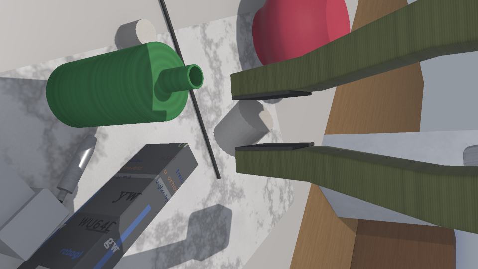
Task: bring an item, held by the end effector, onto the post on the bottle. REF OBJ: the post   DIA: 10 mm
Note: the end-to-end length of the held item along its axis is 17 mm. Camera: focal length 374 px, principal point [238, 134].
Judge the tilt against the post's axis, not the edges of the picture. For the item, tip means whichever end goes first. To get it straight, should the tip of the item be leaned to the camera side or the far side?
Lean it 7.6° to the camera side.

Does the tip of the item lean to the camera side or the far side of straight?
It leans to the far side, by 7.6°.

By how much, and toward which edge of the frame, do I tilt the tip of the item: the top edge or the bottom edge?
34.2° toward the top edge

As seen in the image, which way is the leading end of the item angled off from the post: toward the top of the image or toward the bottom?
bottom

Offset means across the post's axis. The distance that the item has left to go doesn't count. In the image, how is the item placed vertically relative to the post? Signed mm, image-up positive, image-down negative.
-26.2 mm

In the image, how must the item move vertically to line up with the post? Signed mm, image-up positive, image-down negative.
+26.2 mm
